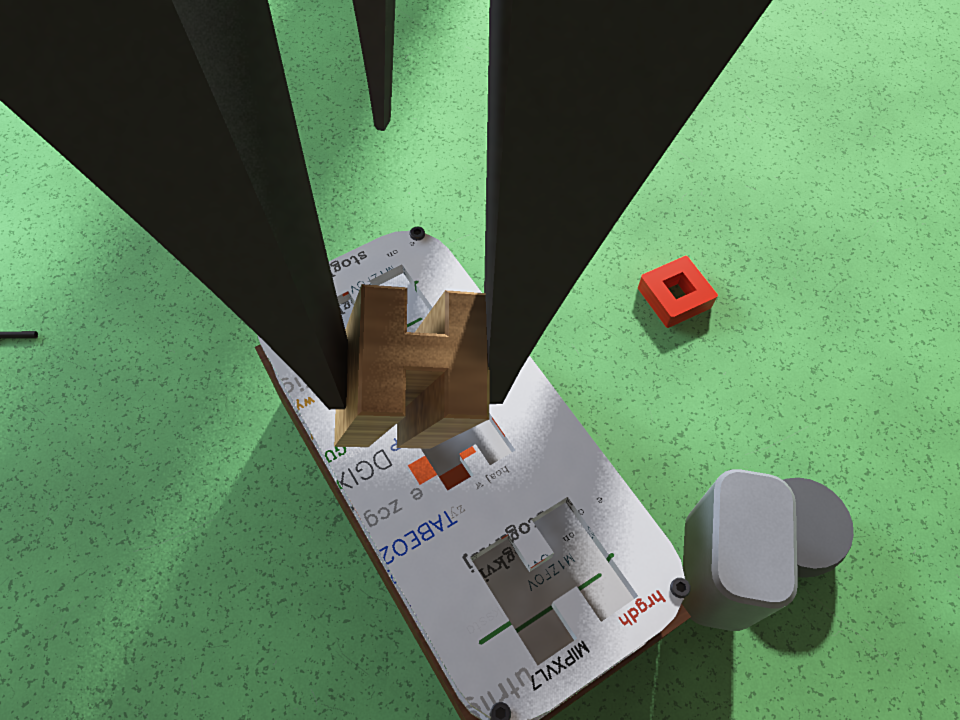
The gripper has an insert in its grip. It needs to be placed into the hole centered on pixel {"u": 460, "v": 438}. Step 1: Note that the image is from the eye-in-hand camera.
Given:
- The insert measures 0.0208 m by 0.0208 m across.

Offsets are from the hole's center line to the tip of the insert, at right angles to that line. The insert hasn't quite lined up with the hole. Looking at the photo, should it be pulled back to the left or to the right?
It should be pulled back to the right.

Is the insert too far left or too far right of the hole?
left

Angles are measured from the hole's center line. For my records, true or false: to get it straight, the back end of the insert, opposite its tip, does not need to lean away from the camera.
False

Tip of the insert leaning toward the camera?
No

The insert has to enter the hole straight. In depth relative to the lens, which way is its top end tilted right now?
Toward the lens

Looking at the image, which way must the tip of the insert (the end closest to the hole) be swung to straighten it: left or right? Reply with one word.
right

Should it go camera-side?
No.

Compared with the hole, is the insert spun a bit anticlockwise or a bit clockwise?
clockwise
